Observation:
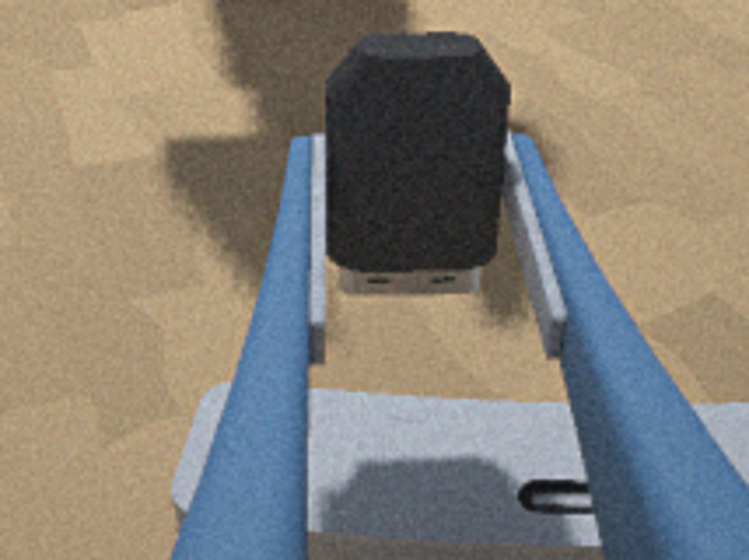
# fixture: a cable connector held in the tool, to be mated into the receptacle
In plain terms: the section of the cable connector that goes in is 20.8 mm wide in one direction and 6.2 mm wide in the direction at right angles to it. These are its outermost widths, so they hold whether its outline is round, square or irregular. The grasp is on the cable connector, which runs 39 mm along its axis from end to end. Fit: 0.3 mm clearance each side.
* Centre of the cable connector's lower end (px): (408, 283)
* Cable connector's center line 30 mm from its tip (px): (417, 103)
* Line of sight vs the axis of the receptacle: 42°
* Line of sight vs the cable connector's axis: 52°
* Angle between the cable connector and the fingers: 90°
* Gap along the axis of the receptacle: 26.3 mm
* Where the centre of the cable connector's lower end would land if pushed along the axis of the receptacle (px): (401, 410)
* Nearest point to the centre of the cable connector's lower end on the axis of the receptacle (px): (620, 369)

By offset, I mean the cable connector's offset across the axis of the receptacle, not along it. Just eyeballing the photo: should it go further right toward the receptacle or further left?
It should go further right.

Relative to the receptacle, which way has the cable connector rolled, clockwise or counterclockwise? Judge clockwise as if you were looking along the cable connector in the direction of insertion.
Counterclockwise

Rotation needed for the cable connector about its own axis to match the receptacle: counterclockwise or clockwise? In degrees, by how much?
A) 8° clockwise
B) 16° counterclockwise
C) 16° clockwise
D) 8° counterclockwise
A

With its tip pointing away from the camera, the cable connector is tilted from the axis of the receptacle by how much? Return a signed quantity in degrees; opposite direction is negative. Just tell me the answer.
0

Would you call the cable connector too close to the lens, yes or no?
No

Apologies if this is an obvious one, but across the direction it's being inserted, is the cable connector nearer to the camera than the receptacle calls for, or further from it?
further
